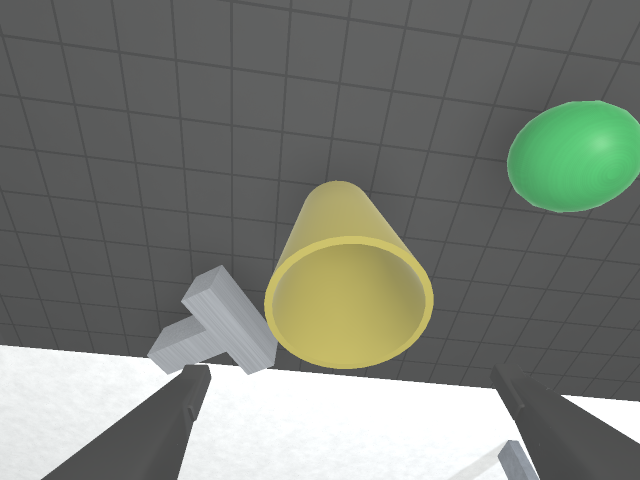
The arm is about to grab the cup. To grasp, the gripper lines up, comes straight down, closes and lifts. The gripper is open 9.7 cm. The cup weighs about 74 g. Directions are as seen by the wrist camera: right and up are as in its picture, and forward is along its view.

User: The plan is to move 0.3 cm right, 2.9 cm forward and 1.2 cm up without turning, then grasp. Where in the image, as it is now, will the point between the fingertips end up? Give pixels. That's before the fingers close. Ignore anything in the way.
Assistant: (351, 316)

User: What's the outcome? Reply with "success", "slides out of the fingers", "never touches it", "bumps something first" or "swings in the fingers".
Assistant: never touches it
